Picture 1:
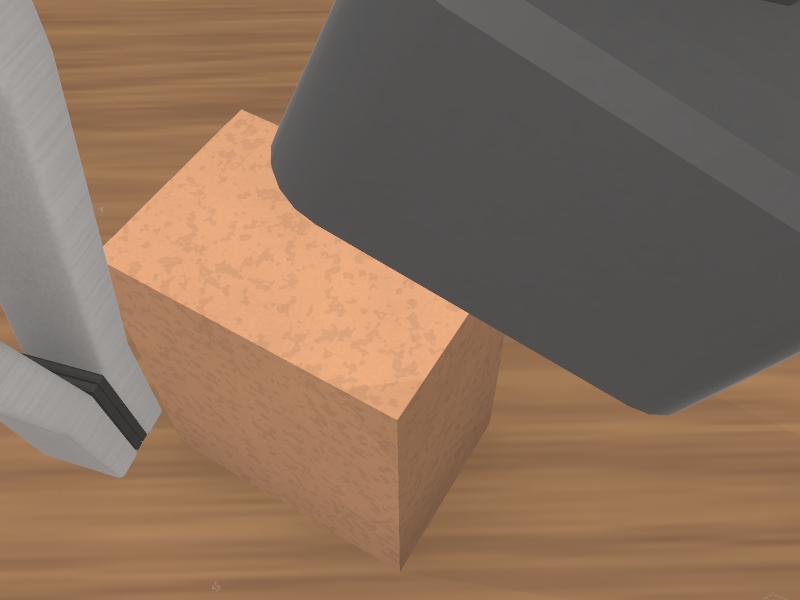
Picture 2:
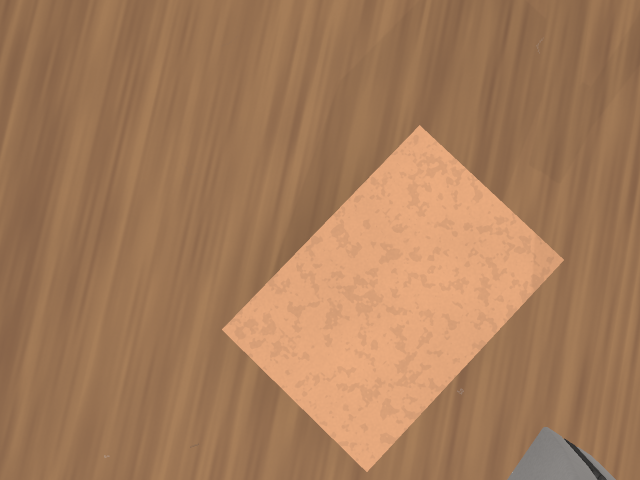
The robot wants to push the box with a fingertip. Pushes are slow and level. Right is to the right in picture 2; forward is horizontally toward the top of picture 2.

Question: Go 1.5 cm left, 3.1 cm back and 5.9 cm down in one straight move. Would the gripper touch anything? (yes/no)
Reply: no
